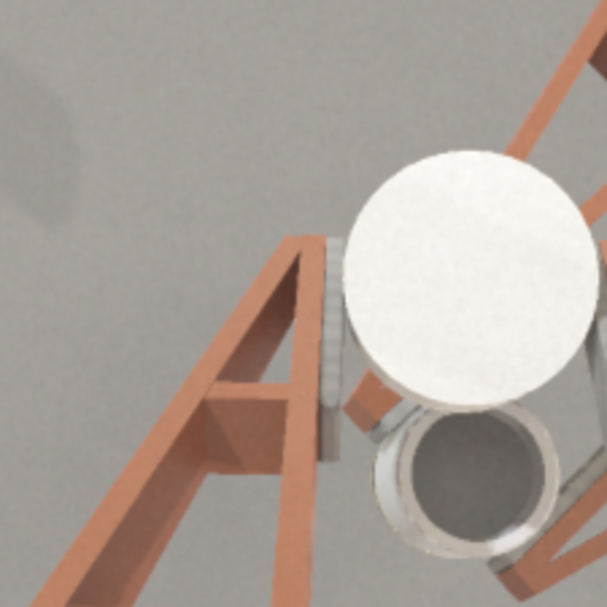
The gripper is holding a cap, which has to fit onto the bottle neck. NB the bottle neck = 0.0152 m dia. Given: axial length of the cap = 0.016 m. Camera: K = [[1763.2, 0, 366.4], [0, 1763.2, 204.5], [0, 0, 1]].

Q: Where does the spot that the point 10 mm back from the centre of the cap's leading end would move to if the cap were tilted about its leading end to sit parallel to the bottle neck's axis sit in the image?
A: [466, 284]

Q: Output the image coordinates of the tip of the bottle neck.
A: [478, 473]

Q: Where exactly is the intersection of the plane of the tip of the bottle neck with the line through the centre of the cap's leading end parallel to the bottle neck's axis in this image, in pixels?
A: [459, 298]

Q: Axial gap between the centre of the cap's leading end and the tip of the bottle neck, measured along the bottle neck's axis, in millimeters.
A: Can't tell exactly from nearly end-on: about 0 to 4 mm. A look from the side would help.

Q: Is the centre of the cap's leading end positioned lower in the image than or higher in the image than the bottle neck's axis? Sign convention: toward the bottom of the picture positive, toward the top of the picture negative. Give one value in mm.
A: -16.3

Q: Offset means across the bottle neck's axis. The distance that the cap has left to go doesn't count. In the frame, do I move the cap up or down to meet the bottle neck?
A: down

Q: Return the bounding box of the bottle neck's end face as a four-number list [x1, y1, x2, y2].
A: [396, 392, 559, 556]

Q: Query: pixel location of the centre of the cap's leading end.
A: [460, 296]

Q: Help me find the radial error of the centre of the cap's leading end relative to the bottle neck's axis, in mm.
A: 16.4 mm
